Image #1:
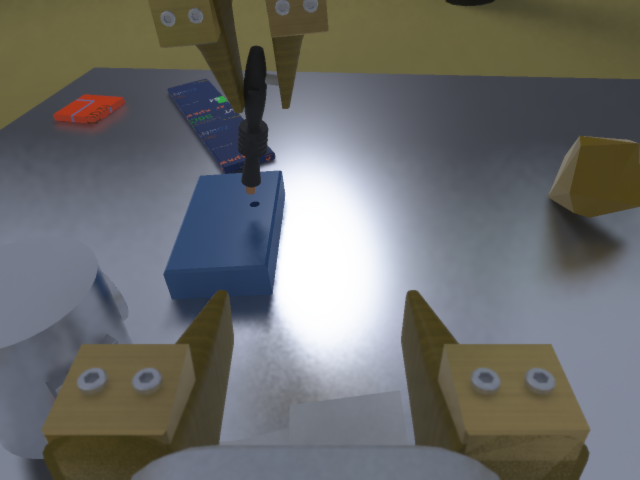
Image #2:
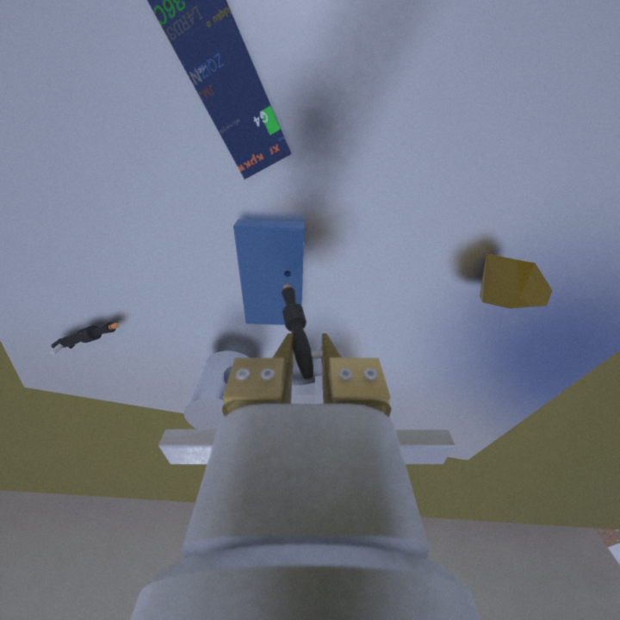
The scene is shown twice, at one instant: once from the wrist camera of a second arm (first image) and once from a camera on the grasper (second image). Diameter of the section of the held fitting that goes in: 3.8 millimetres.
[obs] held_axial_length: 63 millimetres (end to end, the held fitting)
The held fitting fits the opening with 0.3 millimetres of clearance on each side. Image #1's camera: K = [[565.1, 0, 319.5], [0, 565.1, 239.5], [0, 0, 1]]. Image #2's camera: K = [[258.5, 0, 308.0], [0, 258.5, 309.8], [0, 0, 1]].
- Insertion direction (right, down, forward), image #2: [0.00, -0.58, 0.82]
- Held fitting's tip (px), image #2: (286, 286)
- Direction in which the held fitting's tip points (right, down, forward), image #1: [-0.12, 0.69, 0.71]
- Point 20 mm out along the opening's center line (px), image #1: (246, 163)
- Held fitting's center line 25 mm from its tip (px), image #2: (293, 314)
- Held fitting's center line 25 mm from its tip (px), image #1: (252, 142)
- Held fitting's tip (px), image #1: (250, 191)

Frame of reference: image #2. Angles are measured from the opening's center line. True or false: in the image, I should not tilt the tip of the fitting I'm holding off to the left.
True

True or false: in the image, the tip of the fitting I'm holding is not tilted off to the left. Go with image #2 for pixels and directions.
False
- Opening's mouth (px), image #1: (254, 204)

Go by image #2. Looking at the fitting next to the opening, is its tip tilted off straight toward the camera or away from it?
Its tip is tilted off toward the camera.

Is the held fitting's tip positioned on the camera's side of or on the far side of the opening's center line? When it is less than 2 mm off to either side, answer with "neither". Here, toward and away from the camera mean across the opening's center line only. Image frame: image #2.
Far side
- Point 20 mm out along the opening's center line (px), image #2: (285, 290)
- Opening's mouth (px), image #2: (287, 273)
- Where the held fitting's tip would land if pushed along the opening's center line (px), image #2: (287, 279)
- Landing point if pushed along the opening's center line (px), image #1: (254, 209)
